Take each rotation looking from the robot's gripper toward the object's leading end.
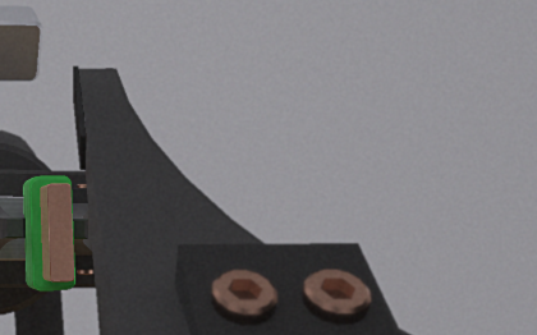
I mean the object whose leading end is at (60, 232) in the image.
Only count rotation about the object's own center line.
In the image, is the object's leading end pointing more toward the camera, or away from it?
toward

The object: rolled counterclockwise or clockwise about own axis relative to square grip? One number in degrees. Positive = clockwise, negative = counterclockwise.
2

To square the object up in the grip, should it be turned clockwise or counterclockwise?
counterclockwise
